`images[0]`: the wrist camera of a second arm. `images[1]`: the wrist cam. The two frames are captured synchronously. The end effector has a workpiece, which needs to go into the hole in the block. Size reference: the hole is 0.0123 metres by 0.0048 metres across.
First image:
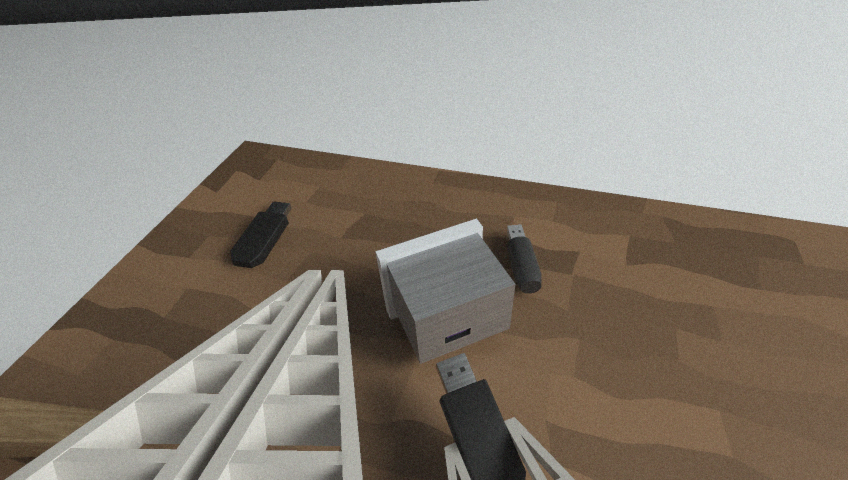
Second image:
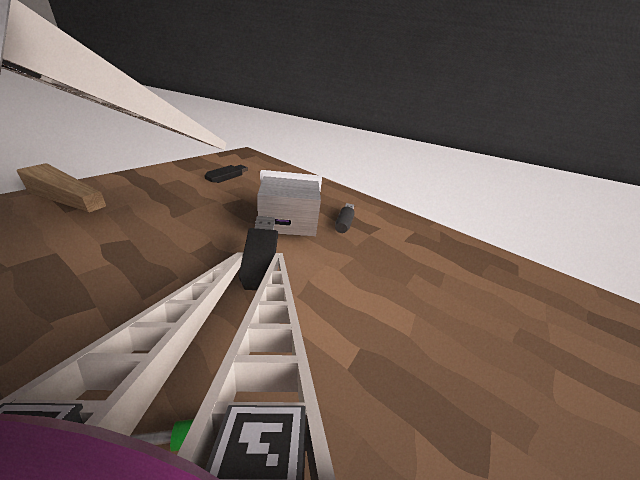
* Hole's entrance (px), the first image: (457, 335)
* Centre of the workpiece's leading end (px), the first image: (449, 359)
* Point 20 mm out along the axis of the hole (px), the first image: (478, 373)
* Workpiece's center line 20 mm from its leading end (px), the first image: (470, 409)
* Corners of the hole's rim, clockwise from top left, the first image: (444, 337), (470, 327), (470, 333), (445, 343)
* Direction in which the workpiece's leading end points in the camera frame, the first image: [-0.37, -0.84, 0.41]
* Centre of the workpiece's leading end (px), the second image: (266, 218)
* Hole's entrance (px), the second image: (282, 222)
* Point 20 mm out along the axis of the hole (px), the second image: (280, 237)
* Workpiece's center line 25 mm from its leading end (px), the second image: (260, 248)
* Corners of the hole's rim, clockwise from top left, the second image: (274, 218), (291, 220), (290, 225), (274, 224)
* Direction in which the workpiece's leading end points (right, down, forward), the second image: [0.01, -0.80, 0.60]
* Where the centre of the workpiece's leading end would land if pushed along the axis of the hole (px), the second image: (268, 207)
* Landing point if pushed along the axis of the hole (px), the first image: (434, 328)

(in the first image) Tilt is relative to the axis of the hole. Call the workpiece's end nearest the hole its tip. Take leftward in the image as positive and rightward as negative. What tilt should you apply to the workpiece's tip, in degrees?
6°

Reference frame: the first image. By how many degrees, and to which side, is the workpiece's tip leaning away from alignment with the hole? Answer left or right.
6 degrees, right

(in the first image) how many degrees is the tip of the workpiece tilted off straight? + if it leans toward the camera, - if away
+18°

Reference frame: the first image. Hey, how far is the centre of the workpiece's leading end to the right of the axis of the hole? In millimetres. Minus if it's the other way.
-7

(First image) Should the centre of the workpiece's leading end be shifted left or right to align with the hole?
Right

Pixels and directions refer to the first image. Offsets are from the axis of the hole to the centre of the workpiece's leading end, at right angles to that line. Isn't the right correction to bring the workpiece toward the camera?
No

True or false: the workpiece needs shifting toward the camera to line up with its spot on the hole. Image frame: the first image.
False

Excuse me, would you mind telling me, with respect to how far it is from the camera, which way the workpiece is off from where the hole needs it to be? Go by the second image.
Too near the camera

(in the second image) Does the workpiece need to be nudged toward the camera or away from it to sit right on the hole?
Away from it
